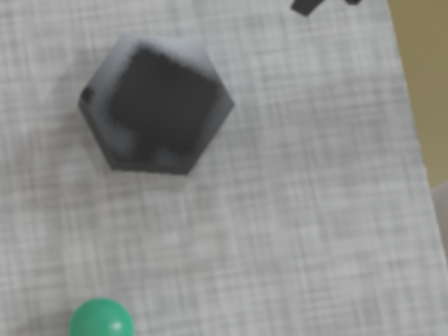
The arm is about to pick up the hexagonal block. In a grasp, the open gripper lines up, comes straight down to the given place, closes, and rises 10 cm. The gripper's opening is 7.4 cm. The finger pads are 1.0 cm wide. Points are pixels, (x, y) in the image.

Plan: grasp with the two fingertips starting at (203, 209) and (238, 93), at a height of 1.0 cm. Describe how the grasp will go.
A finger catches its edge, and pushes it aside.
